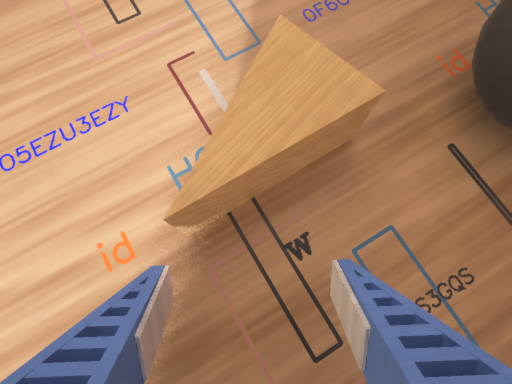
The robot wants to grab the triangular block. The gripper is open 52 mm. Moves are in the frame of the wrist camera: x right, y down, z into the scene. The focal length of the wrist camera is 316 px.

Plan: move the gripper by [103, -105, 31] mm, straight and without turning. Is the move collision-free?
No
